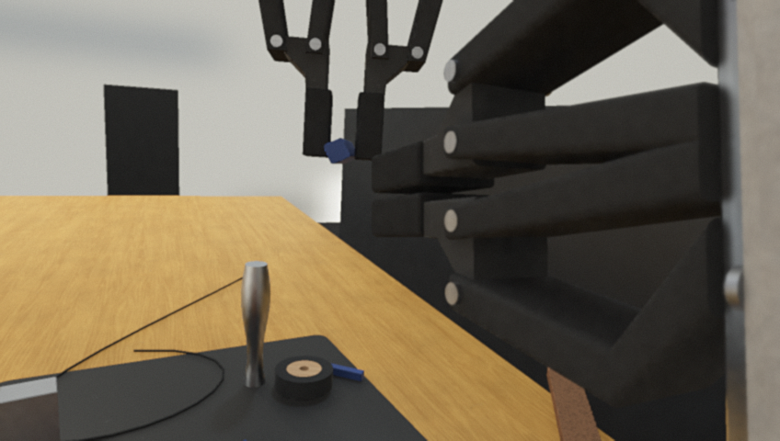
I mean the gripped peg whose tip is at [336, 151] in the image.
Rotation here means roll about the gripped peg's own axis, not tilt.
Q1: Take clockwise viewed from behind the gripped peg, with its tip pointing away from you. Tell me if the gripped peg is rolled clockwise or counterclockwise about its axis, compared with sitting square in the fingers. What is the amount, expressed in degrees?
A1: 27° clockwise
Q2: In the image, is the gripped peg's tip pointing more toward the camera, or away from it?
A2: toward
